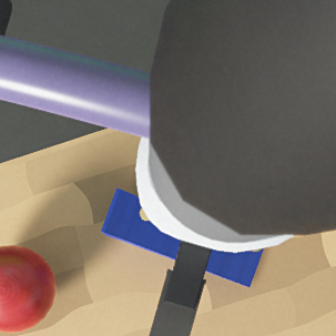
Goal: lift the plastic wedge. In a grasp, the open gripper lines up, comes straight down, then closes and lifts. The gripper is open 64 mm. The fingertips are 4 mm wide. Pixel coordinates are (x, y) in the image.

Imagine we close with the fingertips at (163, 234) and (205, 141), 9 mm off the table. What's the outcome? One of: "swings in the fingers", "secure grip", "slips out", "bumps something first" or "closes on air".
bumps something first
